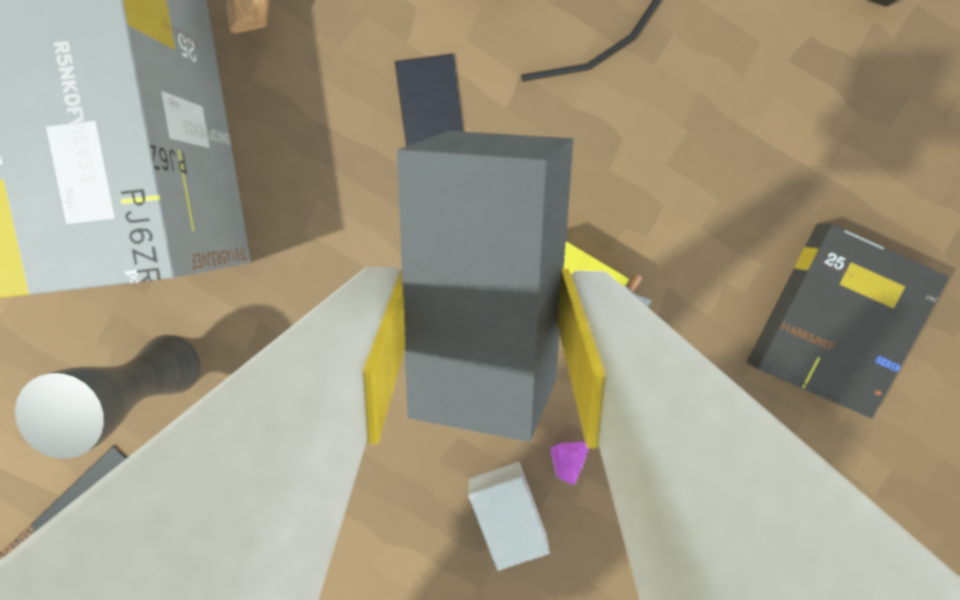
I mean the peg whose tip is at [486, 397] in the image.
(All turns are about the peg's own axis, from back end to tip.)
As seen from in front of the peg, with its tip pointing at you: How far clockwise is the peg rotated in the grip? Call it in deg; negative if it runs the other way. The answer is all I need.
-16.7
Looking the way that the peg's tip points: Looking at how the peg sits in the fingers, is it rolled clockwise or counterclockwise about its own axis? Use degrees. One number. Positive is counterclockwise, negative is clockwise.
-16.7
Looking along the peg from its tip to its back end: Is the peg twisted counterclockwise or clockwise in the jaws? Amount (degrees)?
16.7° counterclockwise
